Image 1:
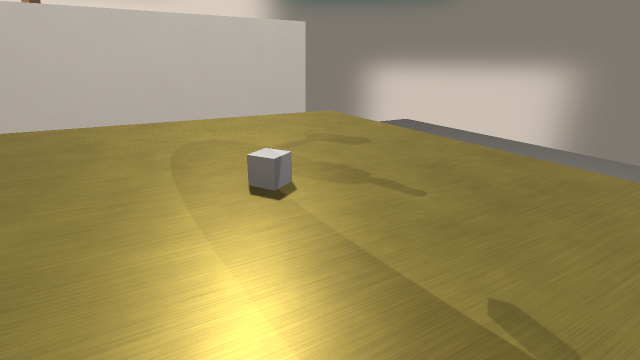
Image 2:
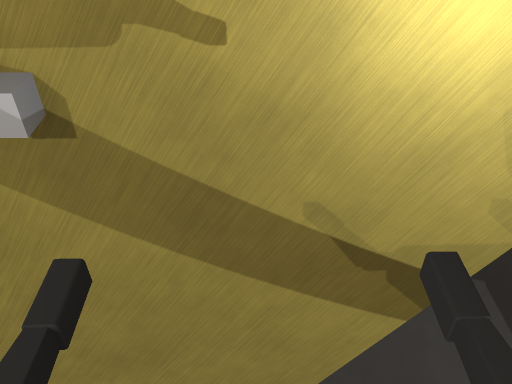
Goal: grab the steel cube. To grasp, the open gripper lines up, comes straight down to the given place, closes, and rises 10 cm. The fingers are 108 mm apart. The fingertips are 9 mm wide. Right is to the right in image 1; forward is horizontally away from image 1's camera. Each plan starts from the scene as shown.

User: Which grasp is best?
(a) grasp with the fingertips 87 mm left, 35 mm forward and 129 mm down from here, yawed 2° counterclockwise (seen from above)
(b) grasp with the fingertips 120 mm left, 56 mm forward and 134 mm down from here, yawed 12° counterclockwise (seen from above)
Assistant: (b)

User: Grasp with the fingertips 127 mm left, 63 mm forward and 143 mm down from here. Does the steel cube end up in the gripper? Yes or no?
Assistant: Yes

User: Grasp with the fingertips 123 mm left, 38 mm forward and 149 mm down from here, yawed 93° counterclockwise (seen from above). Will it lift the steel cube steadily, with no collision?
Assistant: No.

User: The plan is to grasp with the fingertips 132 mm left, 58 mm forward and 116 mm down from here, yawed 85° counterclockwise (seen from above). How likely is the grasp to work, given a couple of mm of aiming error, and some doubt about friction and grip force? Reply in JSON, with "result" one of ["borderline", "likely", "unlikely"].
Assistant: {"result": "unlikely"}

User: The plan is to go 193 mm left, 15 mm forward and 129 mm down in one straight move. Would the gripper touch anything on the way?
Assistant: No

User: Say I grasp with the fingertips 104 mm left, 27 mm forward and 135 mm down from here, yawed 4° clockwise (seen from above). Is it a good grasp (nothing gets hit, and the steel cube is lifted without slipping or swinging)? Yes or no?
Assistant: No

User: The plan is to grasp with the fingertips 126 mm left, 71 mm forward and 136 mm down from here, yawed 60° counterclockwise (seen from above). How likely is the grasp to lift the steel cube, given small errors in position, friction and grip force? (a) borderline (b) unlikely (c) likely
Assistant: a

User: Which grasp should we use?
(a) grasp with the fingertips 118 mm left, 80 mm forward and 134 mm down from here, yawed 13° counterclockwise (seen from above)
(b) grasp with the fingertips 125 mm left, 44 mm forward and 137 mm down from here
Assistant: (b)
